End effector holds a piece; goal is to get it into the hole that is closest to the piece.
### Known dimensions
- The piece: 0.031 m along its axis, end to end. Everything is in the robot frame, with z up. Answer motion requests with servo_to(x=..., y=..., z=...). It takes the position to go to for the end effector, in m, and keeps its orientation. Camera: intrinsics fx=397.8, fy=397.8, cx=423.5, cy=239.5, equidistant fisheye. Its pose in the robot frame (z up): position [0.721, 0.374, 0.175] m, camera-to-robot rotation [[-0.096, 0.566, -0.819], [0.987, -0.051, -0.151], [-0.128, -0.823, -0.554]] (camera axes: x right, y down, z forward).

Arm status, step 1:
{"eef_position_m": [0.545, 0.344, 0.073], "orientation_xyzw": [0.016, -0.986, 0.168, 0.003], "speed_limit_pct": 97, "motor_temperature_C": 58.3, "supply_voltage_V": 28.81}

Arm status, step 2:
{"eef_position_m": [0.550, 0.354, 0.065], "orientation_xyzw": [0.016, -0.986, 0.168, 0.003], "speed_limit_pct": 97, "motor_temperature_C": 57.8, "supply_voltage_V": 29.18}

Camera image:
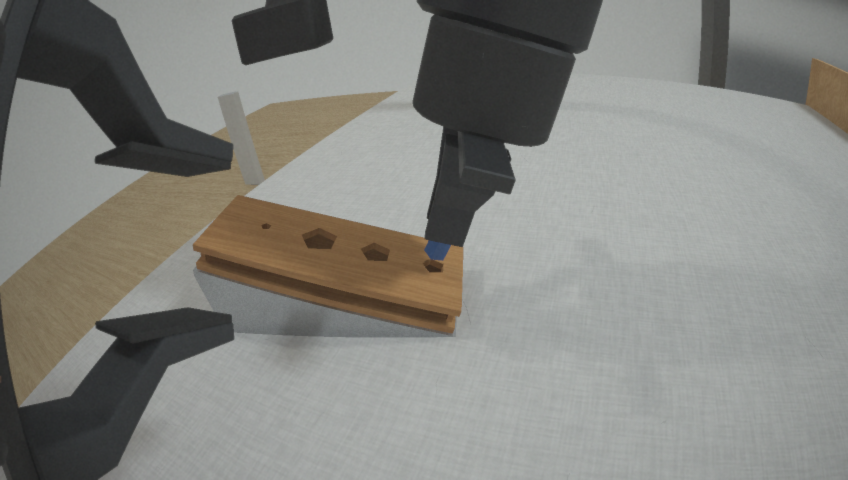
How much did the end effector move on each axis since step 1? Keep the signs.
[0.005, 0.010, -0.008]

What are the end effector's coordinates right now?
[0.550, 0.354, 0.065]
